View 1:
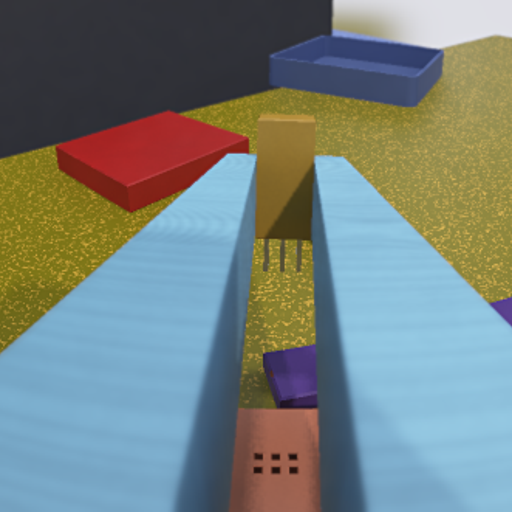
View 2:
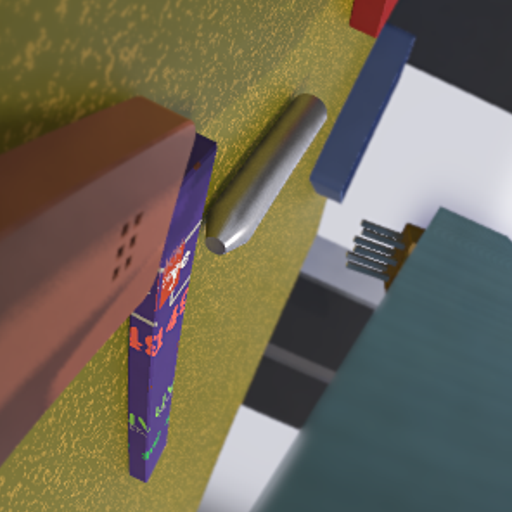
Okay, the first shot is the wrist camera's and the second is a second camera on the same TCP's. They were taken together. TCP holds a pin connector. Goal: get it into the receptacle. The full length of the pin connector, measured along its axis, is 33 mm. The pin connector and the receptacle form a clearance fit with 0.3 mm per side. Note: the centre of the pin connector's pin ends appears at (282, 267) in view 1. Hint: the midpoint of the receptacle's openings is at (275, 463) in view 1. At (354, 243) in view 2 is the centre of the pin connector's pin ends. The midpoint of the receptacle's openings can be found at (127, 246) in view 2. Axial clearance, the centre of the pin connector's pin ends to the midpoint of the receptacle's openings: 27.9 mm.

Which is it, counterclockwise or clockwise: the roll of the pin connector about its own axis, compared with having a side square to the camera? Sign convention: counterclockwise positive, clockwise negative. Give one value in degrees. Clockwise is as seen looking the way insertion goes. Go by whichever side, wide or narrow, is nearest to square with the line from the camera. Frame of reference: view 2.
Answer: 25.8
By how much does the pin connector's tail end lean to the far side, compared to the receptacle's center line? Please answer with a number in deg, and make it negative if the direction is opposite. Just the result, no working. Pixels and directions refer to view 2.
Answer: 10.1
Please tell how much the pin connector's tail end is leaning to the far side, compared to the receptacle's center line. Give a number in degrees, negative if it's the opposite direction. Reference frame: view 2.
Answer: 10.1
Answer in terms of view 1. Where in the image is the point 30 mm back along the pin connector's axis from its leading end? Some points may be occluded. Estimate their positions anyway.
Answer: (286, 131)
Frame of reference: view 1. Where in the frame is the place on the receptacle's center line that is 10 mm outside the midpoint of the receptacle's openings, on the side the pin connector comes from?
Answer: (276, 435)
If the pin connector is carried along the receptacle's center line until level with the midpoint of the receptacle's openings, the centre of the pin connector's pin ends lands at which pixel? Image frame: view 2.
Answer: (214, 177)
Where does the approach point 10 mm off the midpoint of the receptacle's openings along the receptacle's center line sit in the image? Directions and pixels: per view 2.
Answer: (191, 280)
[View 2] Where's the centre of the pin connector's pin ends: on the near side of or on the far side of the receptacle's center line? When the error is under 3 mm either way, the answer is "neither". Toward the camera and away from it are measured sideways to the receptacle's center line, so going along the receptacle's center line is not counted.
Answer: Far side
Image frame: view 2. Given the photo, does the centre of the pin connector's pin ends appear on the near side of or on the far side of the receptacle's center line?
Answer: Far side
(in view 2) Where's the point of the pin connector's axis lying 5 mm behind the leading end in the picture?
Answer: (379, 252)
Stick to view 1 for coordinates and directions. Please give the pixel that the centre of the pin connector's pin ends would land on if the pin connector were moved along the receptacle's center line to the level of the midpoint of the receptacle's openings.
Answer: (280, 357)
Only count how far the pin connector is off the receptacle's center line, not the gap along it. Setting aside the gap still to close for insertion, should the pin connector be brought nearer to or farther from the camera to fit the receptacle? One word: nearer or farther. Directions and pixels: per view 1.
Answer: nearer
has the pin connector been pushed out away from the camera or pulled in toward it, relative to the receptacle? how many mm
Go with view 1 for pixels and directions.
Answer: pushed out away from the camera, 32.0 mm
